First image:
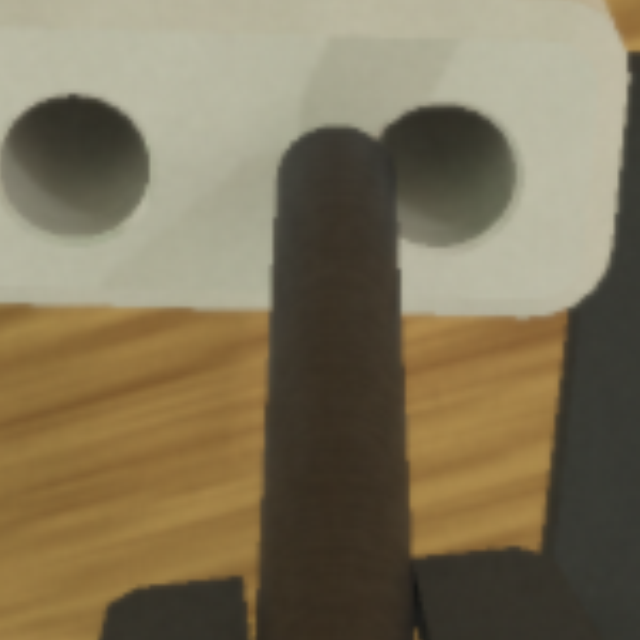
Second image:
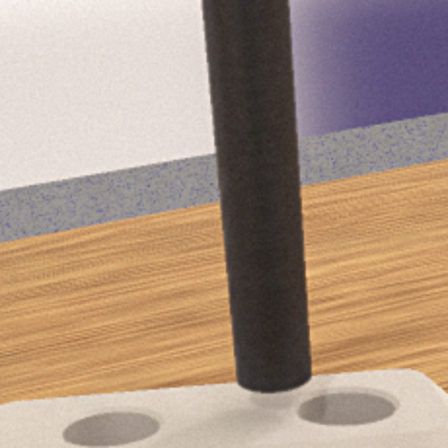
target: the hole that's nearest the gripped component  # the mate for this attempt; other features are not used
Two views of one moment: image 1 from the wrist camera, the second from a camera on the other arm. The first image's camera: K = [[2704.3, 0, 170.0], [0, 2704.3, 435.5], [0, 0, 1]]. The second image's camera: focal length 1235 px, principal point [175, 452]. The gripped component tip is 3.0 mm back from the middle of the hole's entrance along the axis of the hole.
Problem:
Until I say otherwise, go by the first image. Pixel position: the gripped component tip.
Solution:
[335, 180]
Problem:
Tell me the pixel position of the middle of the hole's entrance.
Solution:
[440, 179]
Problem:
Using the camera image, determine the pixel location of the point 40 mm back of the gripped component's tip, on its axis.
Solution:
[335, 564]
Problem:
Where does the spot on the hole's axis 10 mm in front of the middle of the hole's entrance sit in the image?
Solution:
[453, 243]
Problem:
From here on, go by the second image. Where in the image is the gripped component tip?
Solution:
[274, 376]
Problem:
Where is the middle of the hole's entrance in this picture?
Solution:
[345, 405]
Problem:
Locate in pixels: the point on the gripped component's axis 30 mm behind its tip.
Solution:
[247, 30]
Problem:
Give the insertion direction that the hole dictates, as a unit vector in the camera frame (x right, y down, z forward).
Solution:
[0.08, 0.92, 0.39]
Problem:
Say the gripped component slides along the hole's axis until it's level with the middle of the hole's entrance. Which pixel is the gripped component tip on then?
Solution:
[275, 407]
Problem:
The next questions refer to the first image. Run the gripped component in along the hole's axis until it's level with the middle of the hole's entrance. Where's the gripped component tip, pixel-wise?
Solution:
[334, 162]
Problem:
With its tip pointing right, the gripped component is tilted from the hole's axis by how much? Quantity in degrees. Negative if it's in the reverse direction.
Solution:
2.7
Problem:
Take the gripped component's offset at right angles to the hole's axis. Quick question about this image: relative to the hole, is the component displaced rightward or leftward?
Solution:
It's displaced leftward.
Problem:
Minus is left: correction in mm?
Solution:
5.9 mm
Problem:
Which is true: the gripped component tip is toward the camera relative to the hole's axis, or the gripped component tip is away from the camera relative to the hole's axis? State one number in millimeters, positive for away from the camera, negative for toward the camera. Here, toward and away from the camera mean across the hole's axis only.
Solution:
-2.1
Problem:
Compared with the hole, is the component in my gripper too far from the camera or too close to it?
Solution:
It's too close to the camera.
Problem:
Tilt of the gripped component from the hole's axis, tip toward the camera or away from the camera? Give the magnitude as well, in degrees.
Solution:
toward, 4.2°
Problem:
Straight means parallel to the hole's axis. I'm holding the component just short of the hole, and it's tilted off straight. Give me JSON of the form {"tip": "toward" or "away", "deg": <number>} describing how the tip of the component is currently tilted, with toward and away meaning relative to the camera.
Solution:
{"tip": "toward", "deg": 4.2}
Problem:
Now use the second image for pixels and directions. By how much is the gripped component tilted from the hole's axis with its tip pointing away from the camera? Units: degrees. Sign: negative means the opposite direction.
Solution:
4.8
